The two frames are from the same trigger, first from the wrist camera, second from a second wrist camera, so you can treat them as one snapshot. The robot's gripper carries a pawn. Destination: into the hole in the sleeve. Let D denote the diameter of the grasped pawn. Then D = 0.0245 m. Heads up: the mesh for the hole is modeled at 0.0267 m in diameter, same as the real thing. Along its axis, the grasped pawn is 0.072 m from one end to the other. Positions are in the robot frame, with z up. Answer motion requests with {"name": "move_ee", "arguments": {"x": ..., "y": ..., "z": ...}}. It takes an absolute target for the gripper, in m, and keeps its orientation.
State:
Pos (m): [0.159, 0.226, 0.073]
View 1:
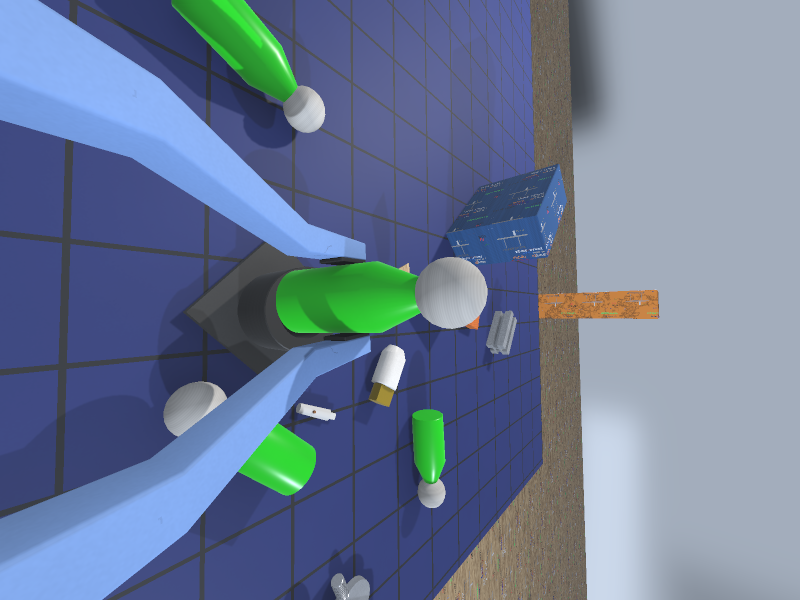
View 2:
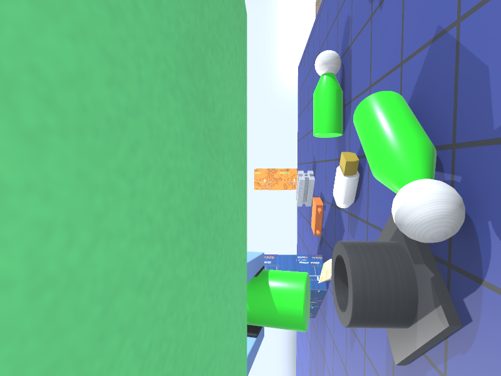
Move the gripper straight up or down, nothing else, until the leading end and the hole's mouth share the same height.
{"name": "move_ee", "arguments": {"x": 0.159, "y": 0.226, "z": 0.055}}
